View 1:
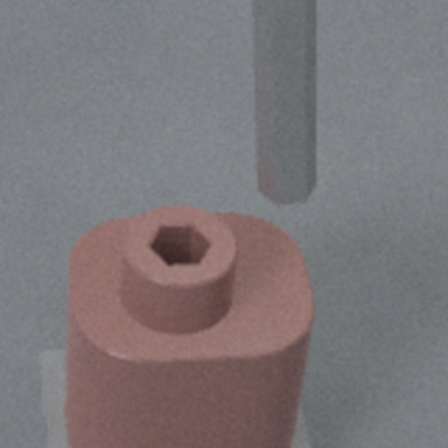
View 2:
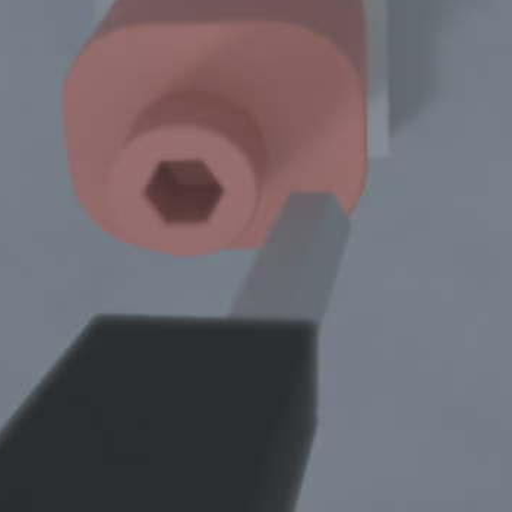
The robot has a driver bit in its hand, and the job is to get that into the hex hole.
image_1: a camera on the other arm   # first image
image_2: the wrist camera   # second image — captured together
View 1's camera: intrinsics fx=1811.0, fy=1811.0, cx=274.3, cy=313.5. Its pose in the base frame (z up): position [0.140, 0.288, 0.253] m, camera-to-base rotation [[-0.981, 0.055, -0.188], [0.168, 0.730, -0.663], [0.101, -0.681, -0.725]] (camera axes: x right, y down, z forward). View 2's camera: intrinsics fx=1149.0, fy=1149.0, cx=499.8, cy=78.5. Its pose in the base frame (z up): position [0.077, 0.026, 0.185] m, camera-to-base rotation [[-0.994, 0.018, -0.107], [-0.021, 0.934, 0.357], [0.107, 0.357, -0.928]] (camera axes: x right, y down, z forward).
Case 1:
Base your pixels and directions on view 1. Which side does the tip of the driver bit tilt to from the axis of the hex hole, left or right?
right

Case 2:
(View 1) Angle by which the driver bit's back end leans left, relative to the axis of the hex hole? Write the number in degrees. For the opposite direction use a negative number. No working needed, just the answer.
7

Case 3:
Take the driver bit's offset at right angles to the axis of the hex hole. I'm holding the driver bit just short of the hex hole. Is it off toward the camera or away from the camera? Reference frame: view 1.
It's off away from the camera.

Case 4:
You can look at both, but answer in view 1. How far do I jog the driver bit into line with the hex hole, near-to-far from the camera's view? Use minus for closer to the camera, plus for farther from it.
-4.3 mm

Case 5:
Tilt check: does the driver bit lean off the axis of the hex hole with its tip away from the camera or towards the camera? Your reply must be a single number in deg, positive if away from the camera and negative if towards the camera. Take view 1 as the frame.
-5

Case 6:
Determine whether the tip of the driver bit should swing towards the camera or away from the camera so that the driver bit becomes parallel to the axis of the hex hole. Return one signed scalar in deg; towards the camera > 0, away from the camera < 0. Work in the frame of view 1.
-5

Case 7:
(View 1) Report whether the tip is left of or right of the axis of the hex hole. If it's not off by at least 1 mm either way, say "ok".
right
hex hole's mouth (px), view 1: (180, 243)
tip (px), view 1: (287, 190)
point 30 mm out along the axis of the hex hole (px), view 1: (193, 95)
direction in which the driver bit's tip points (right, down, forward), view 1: [0.02, 0.75, 0.66]
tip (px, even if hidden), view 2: (312, 222)
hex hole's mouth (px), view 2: (184, 193)
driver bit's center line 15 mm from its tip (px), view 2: (291, 275)
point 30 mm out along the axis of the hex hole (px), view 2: (138, 330)
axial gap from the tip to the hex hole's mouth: 9.8 mm
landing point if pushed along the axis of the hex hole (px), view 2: (316, 185)
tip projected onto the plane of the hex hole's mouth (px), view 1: (280, 236)
